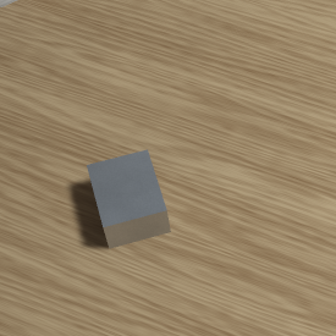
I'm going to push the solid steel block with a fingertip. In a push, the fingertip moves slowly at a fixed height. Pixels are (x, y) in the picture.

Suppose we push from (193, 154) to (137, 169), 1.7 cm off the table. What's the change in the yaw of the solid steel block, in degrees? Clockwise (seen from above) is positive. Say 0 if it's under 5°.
-31
